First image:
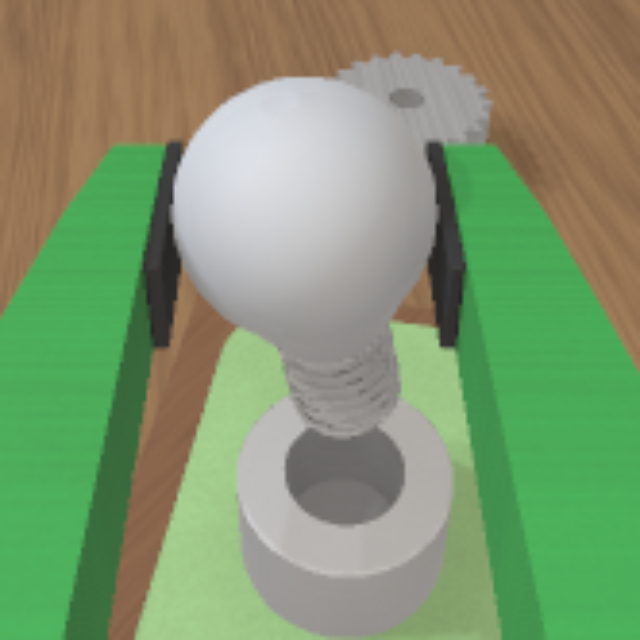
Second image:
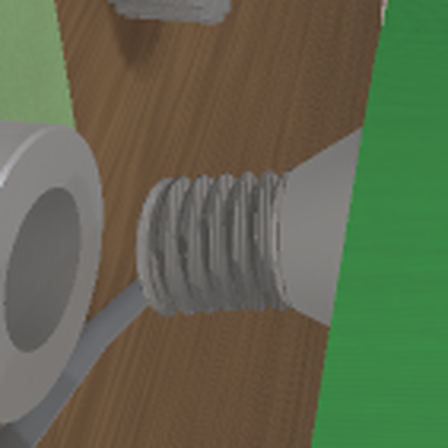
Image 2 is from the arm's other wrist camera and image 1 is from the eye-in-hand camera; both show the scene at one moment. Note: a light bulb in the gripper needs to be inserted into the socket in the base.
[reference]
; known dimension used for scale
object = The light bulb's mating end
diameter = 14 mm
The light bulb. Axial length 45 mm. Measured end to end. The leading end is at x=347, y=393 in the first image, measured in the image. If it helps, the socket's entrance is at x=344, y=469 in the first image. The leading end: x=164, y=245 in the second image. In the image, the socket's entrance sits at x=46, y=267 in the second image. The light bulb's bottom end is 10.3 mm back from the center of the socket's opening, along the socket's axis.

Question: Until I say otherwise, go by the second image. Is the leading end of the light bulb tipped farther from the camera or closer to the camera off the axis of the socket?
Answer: Farther
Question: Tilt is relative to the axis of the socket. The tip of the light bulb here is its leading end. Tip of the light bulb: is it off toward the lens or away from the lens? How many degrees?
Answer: Away from the lens, 7.4°
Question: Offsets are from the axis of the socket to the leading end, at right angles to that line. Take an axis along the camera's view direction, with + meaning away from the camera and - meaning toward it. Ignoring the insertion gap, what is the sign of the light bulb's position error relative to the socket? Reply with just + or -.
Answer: +
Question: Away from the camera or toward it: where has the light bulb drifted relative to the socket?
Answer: Away from it
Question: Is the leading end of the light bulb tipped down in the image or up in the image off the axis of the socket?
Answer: Down
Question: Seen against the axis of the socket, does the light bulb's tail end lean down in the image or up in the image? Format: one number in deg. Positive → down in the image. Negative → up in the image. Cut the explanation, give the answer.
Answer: -6.8
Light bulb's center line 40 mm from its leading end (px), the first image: x=289, y=143
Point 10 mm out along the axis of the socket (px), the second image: x=149, y=275
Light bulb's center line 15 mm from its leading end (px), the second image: x=309, y=237
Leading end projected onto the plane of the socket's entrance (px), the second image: x=62, y=237
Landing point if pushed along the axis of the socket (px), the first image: x=345, y=443
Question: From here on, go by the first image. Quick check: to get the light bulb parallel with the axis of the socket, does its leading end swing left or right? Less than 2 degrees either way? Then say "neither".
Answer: Left
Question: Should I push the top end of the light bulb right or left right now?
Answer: Right
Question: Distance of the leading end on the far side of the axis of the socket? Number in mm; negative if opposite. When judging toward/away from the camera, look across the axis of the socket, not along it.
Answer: 3.9
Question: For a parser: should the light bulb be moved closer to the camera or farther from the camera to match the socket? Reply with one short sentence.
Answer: It should be moved closer to the camera.
